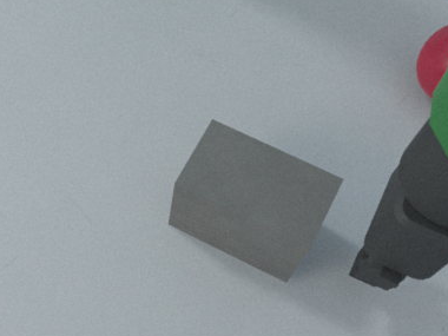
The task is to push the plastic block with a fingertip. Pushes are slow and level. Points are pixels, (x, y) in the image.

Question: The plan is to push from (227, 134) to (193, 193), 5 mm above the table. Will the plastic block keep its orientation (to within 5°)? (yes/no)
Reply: no
